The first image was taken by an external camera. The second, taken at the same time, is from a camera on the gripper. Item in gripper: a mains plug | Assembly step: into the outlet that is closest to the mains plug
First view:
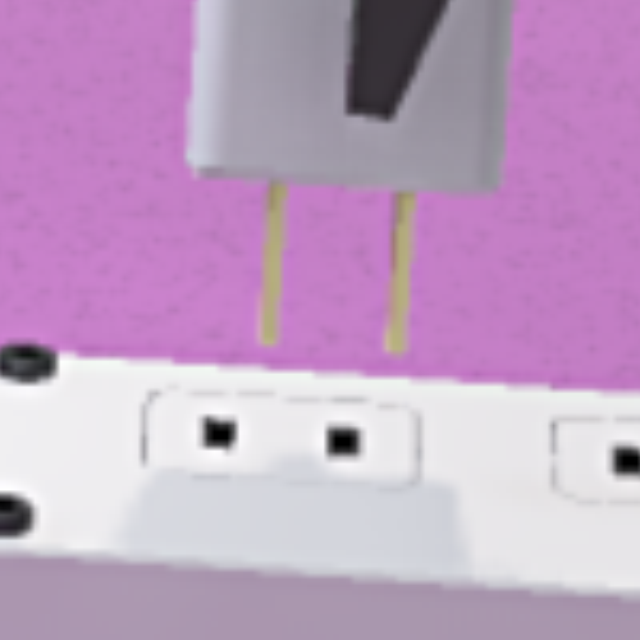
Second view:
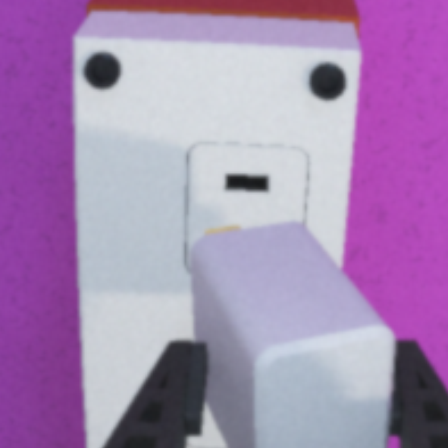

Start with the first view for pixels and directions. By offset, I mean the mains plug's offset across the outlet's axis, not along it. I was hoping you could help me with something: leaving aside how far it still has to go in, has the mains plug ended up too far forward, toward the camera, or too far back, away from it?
forward

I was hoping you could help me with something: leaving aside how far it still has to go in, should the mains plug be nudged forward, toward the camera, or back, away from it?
back

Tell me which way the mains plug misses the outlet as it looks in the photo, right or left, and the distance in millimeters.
Right, 4.3 millimeters

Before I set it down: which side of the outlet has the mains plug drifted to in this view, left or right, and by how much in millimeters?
Right, 4.3 millimeters

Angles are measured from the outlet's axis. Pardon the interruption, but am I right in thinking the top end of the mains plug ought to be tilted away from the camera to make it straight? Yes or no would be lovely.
No

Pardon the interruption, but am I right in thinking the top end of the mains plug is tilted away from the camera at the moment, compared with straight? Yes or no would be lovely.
Yes

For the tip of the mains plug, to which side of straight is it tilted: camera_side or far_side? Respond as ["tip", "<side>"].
["tip", "camera_side"]
